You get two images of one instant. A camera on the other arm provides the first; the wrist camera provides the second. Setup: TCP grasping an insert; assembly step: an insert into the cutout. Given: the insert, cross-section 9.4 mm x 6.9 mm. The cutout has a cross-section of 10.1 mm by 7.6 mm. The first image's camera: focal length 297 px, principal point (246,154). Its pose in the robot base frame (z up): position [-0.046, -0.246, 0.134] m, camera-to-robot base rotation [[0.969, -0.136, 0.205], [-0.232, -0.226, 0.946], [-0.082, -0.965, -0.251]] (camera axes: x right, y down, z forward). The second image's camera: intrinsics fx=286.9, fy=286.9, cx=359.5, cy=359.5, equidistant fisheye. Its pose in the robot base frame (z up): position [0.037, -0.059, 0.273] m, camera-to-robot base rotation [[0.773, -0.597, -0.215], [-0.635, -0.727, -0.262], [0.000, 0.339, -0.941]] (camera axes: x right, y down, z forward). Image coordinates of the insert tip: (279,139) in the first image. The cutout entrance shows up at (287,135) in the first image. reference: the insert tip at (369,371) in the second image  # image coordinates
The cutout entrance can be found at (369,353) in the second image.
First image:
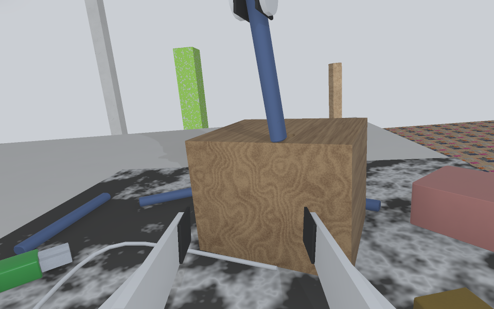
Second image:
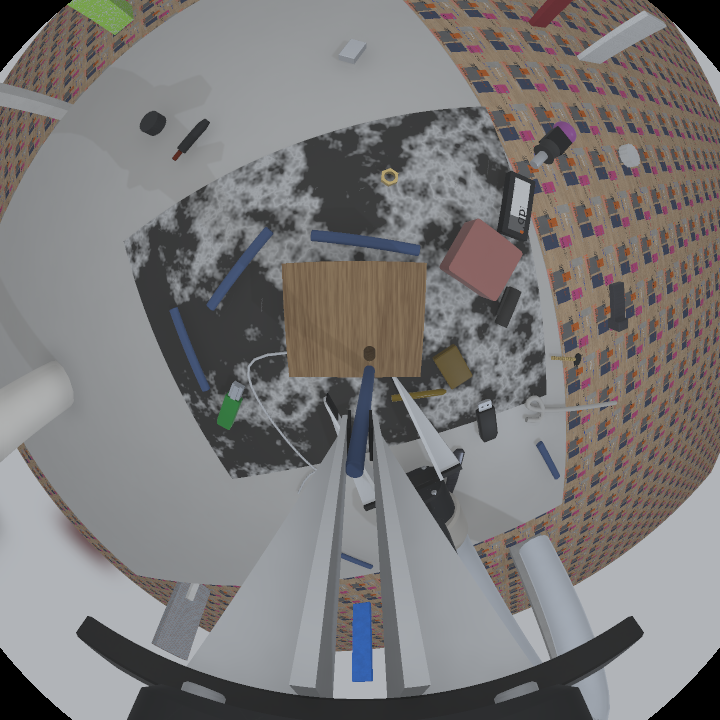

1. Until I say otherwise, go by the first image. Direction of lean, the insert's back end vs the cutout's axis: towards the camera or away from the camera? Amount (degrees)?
1° towards
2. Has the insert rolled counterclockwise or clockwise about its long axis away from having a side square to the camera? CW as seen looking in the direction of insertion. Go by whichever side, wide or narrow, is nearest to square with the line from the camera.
Clockwise
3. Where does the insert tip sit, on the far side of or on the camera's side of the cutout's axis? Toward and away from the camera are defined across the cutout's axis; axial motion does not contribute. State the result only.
Camera's side
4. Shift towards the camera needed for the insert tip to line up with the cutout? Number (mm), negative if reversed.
-11.2
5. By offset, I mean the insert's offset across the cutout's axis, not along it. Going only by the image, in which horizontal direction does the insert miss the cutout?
Leftward
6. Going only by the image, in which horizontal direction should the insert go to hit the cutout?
Rightward
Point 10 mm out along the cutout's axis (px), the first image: (286,116)
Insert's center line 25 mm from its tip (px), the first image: (270,86)
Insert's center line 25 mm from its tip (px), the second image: (366,390)
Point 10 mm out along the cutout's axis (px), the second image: (370,359)
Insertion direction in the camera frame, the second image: [0.00, -0.34, 0.94]
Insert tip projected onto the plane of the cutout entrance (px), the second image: (369,371)
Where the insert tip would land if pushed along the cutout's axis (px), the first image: (279,141)
